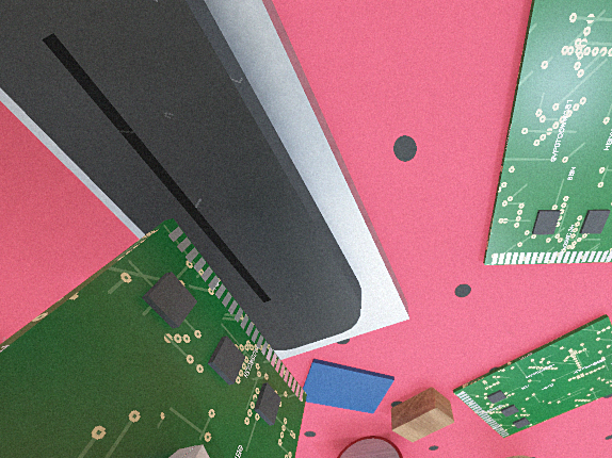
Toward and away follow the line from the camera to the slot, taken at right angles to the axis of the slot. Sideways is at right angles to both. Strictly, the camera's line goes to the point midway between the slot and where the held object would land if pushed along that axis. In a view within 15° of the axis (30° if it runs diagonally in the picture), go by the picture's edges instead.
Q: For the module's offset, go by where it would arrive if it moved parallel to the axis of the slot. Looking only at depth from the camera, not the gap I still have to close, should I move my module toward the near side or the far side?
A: Toward the near side.

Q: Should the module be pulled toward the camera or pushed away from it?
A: pulled

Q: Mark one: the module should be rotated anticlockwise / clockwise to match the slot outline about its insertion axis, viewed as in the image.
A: anticlockwise

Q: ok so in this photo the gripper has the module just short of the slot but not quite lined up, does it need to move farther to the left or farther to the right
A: farther to the left

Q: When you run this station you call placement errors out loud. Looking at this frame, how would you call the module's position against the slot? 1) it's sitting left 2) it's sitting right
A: 2

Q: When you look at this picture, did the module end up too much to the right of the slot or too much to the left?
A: right
